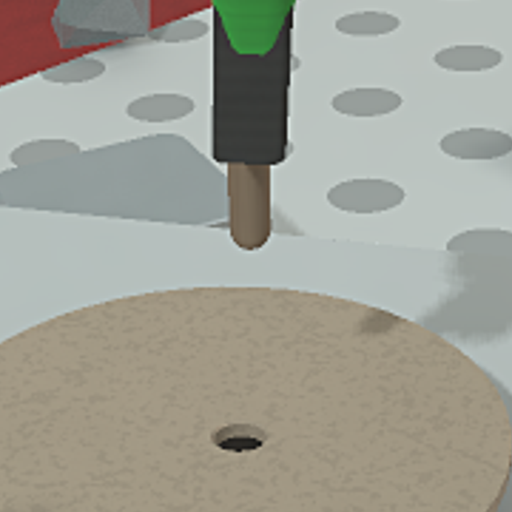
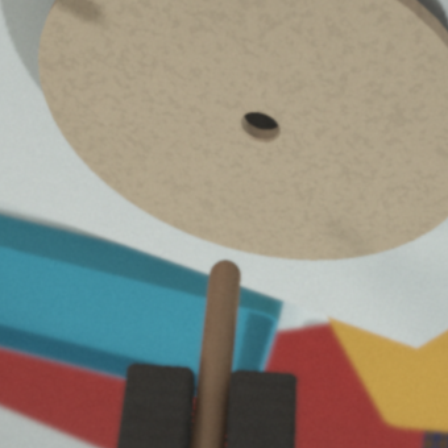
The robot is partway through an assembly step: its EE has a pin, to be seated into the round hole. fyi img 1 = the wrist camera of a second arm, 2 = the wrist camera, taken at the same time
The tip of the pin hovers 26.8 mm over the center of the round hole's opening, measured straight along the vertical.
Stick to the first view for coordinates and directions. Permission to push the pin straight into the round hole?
Not yet. Swing the pin's rear end 8.6° away from the camera, pivoting on its leading end. Move the pin 2.2 mm left and 1.2 mm away from the camera. Then guide it straight in.
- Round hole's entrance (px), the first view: (239, 435)
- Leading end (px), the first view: (250, 245)
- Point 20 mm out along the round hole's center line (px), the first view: (234, 293)
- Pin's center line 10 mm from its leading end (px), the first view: (248, 172)
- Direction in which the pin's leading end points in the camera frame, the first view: [0.09, 0.70, 0.70]
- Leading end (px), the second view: (226, 262)
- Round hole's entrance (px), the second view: (259, 127)
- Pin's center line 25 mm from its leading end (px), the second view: (209, 424)
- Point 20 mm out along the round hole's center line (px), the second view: (230, 230)
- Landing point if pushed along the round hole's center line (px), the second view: (266, 119)
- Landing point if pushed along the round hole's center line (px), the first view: (257, 439)

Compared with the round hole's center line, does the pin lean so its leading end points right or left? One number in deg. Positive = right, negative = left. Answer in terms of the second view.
-8.5

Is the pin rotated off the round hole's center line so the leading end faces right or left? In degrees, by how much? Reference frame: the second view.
Left, 8.5°

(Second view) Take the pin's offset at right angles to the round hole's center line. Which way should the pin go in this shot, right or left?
It should go left.

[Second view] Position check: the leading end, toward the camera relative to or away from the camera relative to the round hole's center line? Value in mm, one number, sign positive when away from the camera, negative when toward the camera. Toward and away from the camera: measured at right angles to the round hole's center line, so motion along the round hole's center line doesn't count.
-2.3
